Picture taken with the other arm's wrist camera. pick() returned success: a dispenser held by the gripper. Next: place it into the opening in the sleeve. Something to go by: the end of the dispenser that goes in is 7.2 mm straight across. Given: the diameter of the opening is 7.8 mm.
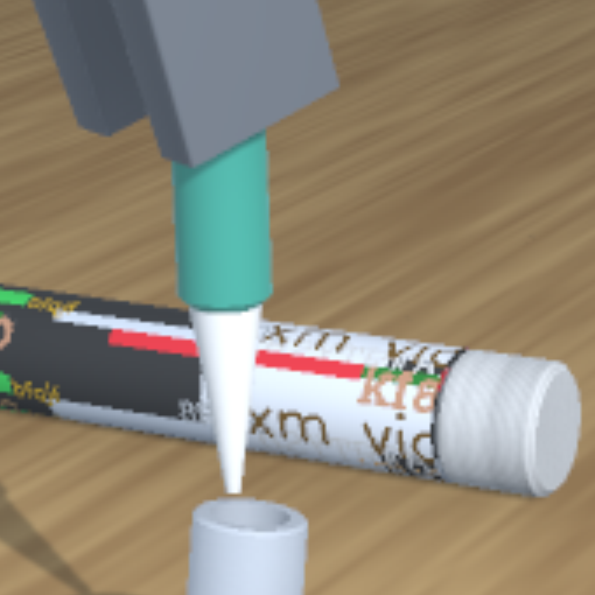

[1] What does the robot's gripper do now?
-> Swing the dispenser's rear end 6° to the right and 5° away from the viewer, pivoting on its tip. Move the dispenser 2 mm to the right and 2 mm toward the viewer. Then slide it straight in.
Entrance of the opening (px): [250, 514]
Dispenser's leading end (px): [233, 491]
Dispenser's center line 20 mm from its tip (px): [225, 299]
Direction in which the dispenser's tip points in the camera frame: [0.08, 0.97, 0.22]
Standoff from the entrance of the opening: 2 mm
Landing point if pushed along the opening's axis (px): [232, 507]
